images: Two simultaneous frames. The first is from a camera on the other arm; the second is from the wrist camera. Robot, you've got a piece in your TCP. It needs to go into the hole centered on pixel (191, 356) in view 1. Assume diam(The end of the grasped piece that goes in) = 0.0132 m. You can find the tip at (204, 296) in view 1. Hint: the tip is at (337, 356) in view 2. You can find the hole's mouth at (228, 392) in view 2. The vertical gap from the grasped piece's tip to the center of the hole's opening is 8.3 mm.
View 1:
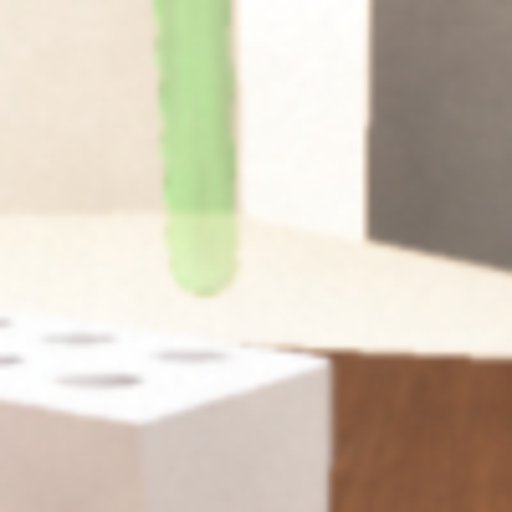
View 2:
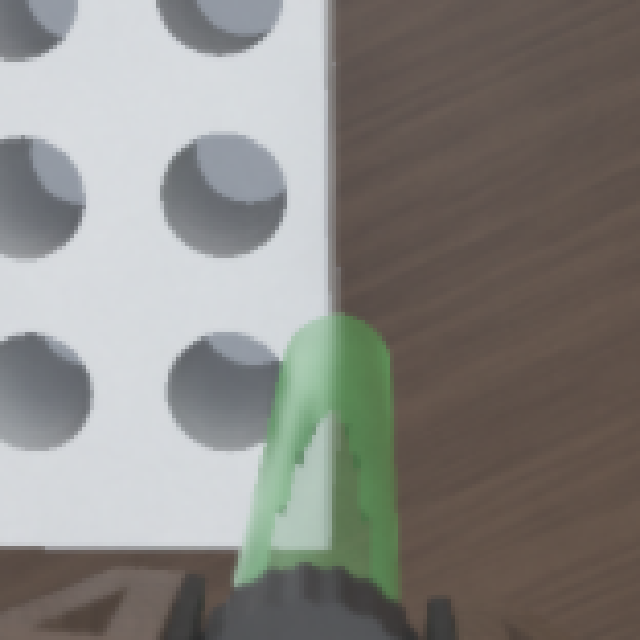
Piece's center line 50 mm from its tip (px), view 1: (192, 4)
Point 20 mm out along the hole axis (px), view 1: (186, 242)
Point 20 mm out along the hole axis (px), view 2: (215, 434)
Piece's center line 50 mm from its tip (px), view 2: (327, 468)
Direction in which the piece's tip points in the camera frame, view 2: [0.08, -0.28, 0.96]
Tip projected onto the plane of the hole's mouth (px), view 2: (338, 341)
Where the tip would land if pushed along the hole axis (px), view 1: (206, 340)

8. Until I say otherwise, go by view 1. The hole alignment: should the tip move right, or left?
Left

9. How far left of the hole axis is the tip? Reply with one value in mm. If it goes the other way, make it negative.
-3.0

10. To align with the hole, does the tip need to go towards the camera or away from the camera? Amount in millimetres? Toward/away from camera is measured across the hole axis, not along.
Towards, 15.8 mm

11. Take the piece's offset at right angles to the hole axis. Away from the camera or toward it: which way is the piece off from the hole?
away

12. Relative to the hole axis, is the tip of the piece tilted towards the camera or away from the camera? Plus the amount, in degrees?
Towards, 1°
